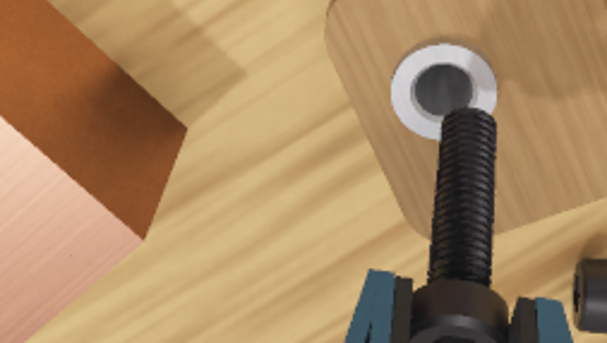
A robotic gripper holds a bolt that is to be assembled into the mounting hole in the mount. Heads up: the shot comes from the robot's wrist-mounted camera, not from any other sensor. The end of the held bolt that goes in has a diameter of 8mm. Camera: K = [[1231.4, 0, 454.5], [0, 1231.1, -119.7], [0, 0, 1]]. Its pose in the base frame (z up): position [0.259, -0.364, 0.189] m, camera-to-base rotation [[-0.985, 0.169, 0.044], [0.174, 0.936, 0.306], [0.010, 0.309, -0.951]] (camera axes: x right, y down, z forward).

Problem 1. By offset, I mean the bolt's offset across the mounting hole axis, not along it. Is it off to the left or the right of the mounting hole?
right
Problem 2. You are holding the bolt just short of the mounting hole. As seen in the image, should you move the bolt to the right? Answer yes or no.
No
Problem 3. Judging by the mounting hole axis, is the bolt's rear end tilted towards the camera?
No
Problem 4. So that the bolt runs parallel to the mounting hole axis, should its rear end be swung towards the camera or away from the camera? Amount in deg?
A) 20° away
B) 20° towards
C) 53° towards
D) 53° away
B
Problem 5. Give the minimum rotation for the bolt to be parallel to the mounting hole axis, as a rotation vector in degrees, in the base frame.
[19, -7, 0]
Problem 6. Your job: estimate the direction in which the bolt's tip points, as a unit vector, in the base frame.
[-0.13, -0.32, -0.94]
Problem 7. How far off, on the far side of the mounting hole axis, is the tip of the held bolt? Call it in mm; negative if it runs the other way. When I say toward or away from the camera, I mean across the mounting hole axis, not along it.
-1
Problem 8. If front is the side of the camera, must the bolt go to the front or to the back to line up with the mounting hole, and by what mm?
To the back, 1 mm.
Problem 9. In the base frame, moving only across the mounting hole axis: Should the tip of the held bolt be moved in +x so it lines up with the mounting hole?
Yes
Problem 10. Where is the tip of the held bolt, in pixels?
(469, 125)
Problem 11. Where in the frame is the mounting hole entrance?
(444, 93)
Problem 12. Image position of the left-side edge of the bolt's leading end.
(441, 124)
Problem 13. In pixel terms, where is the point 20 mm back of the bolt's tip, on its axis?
(461, 248)
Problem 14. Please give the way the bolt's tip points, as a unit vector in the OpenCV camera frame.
[0.06, -0.61, 0.79]
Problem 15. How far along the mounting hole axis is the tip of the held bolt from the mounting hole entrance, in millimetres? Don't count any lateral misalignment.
11 mm
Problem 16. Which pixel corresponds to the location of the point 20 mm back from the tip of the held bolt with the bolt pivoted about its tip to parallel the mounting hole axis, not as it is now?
(472, 206)
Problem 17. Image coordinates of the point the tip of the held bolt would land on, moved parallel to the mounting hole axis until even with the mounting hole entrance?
(467, 88)
